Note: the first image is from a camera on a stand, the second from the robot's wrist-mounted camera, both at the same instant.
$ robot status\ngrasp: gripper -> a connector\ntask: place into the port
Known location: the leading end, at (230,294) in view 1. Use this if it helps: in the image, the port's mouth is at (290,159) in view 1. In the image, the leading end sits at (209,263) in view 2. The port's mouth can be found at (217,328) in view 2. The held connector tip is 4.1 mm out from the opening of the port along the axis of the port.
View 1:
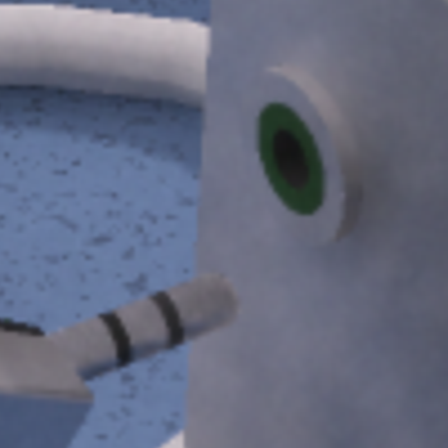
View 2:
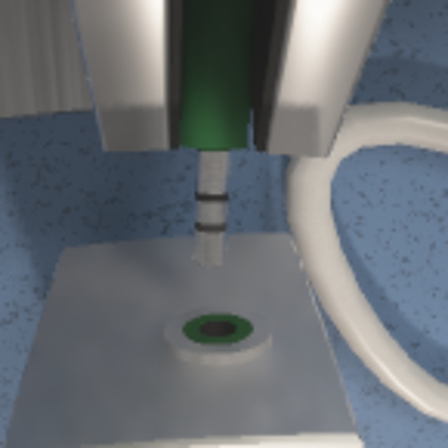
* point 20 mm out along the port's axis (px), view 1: (7,263)
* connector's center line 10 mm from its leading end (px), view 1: (85,350)
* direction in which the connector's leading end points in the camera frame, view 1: [0.86, -0.29, 0.42]
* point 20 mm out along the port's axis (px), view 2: (207,148)
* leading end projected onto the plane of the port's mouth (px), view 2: (211,295)
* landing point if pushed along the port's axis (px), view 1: (284,273)
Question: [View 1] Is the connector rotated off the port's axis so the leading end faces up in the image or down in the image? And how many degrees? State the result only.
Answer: 0°
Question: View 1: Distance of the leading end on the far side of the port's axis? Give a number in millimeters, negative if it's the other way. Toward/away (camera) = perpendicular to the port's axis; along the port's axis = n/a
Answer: 5.9
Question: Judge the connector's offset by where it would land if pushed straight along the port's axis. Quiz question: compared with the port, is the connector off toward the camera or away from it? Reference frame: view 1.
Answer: Away from it
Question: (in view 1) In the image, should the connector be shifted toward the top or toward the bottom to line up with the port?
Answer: Toward the top
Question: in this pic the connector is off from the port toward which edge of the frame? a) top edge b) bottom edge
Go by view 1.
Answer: b
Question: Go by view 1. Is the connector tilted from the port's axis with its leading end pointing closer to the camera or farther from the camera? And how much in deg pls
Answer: closer, 7°
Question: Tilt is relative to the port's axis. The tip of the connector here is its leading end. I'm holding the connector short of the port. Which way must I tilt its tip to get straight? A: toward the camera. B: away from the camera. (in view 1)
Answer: B
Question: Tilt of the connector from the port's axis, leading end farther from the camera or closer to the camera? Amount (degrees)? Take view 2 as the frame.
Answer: closer, 5°
